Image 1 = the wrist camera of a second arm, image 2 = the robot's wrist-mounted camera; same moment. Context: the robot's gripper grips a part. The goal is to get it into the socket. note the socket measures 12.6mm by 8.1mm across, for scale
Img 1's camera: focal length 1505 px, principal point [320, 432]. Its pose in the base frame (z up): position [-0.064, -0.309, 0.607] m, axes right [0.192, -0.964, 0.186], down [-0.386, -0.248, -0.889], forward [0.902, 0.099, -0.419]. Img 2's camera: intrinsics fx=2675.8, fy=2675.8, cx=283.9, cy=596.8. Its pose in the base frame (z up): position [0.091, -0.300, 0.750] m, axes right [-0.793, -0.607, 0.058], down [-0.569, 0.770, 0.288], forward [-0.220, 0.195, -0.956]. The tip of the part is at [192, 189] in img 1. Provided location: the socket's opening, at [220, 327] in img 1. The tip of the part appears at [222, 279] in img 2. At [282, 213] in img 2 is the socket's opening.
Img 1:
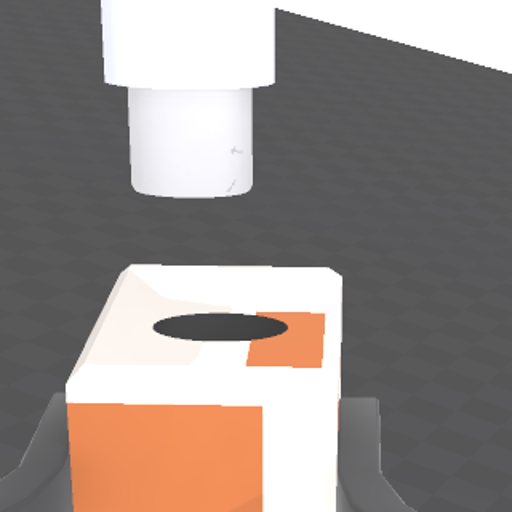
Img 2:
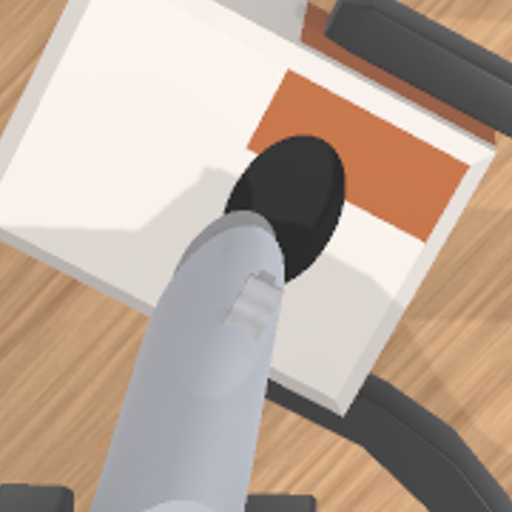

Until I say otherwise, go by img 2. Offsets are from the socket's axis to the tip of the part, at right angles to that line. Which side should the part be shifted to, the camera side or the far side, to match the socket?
The camera side, 1.7 mm.

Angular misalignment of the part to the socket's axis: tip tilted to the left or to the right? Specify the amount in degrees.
0°
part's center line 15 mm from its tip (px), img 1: [187, 19]
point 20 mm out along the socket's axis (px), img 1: [216, 110]
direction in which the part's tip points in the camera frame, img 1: [-0.01, 0.92, 0.39]
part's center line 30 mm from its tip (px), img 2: [182, 439]
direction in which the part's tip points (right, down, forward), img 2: [0.06, -0.42, 0.90]
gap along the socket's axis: 12.3 mm
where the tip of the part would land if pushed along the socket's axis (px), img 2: [234, 226]
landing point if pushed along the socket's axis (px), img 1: [195, 317]
